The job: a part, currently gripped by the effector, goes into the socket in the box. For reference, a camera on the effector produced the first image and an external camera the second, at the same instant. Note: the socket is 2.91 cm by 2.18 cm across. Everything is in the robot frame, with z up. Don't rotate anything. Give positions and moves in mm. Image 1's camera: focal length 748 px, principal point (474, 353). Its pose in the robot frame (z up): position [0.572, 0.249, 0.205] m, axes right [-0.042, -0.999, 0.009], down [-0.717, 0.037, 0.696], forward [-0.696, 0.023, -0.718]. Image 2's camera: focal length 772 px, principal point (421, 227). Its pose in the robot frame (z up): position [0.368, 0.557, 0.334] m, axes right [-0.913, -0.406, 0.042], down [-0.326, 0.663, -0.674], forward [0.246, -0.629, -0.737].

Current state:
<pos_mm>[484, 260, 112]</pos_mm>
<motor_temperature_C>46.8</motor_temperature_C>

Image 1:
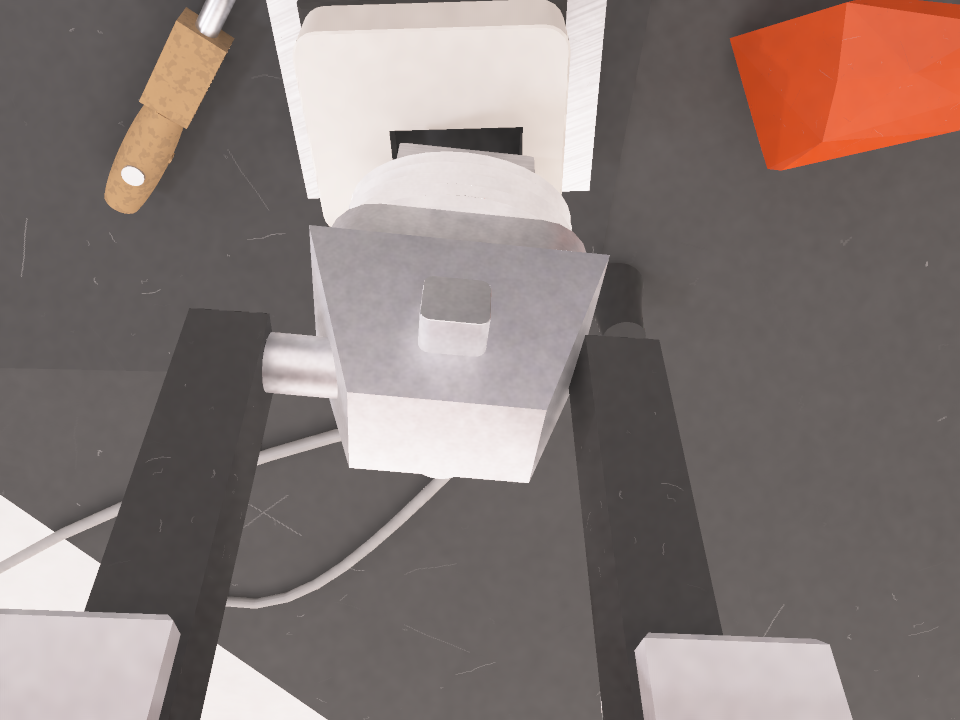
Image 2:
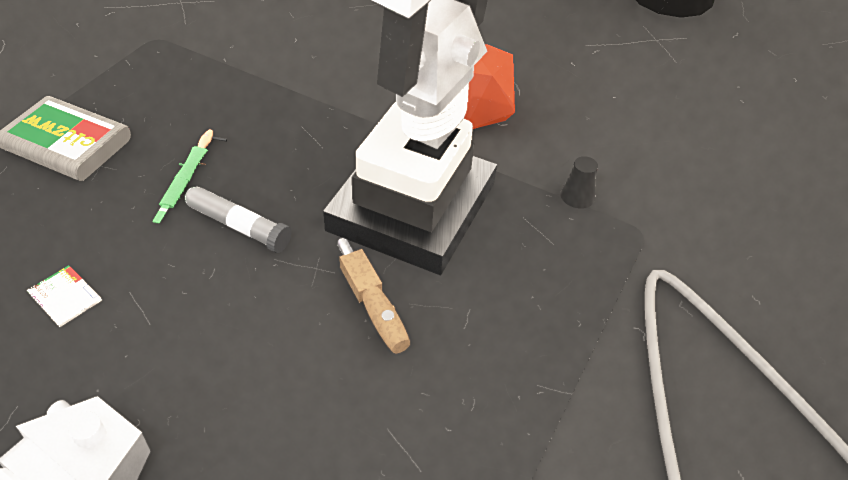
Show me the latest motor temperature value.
46.8 C
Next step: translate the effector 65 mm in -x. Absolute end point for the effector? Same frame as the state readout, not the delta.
[419, 260, 112]
